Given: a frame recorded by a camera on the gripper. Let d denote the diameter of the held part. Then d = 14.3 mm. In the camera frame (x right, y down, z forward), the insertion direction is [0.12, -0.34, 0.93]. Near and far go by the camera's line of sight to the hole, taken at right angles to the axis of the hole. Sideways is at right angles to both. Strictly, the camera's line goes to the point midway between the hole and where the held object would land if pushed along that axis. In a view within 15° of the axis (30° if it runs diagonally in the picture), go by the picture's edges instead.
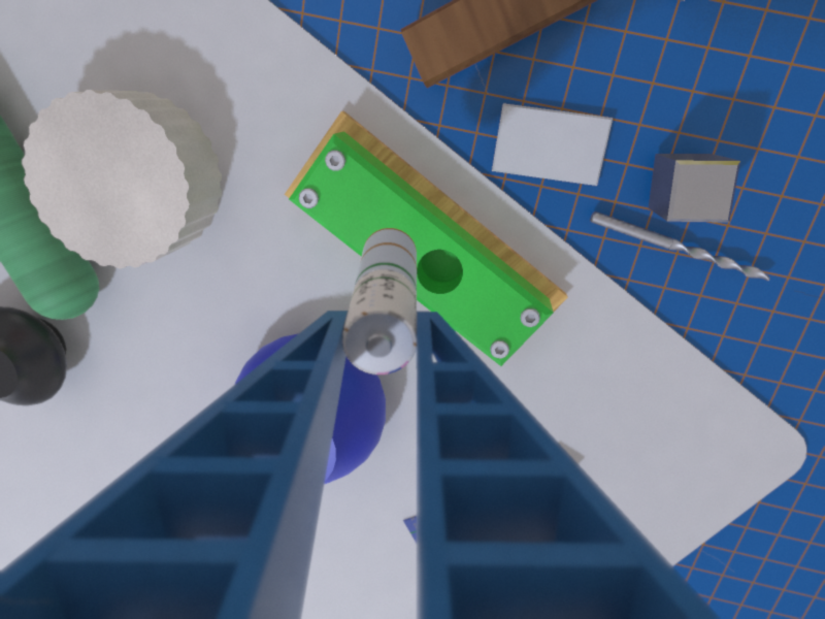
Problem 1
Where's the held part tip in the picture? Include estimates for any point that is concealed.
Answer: (390, 253)
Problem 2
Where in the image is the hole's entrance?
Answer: (439, 271)
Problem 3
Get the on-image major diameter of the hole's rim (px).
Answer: 47
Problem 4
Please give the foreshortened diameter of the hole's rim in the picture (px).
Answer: 44
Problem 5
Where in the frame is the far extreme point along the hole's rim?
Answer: (430, 292)
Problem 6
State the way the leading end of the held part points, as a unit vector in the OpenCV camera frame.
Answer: [0.01, -0.43, 0.90]
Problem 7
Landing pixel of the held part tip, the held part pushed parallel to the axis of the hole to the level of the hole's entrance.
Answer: (404, 229)
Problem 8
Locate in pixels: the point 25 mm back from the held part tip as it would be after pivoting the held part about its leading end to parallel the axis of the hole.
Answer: (372, 280)
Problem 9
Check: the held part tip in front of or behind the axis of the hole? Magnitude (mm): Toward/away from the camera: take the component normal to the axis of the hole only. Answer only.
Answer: 8.2 mm in front
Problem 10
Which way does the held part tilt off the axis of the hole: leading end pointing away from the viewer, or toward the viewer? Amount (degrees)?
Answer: 3 degrees toward
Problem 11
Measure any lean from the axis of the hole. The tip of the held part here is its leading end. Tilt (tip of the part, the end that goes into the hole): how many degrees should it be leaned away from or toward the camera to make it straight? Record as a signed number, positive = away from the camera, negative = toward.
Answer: 3°
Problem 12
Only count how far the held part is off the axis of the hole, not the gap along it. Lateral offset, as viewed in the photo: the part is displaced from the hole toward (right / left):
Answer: Left
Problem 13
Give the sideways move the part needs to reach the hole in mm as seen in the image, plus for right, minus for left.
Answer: +15.5 mm
